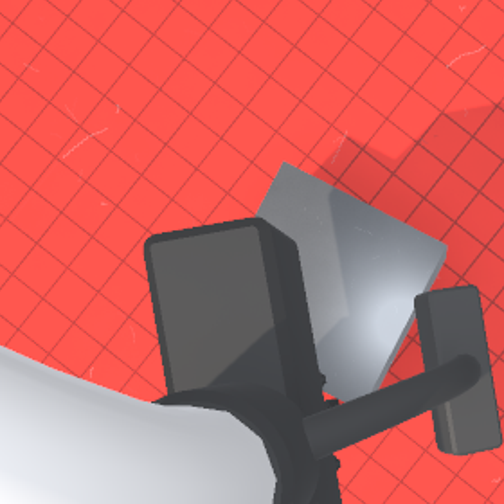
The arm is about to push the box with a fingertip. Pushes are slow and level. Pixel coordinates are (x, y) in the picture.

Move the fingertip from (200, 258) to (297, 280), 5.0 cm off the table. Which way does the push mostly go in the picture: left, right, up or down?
right

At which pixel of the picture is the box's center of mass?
(330, 289)

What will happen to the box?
It slides along with almost no turn.
